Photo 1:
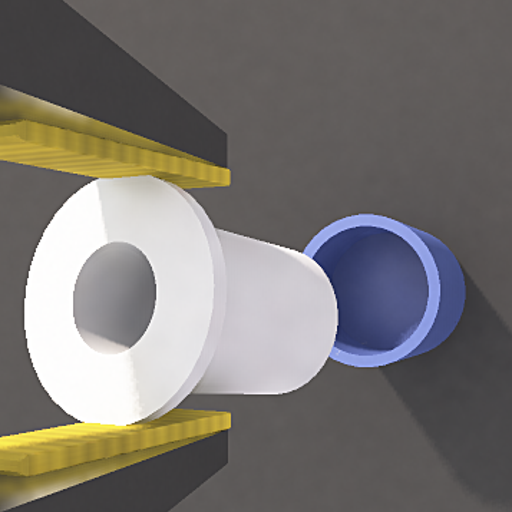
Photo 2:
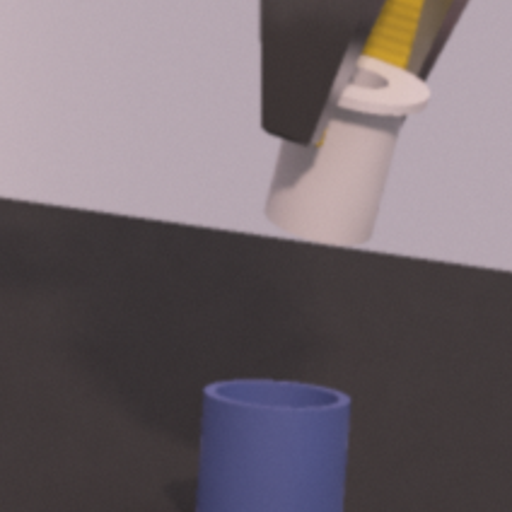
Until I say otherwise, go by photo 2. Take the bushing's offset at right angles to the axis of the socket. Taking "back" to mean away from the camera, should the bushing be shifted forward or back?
forward
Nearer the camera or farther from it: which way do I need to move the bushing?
Nearer the camera.
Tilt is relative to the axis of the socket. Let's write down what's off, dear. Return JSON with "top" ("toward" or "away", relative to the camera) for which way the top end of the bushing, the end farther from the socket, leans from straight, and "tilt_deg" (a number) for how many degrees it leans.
{"top": "toward", "tilt_deg": 12}
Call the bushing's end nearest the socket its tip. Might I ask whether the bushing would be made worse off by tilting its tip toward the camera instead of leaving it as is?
No
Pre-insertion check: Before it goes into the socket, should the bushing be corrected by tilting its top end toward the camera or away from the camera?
Its top end should be tilted 12° away from the camera.
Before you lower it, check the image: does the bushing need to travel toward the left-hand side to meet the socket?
Yes
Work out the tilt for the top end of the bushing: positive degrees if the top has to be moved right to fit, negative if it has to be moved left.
-10°
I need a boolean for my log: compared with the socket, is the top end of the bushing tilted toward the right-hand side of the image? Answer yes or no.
yes
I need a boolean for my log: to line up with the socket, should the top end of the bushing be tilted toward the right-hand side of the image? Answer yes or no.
no
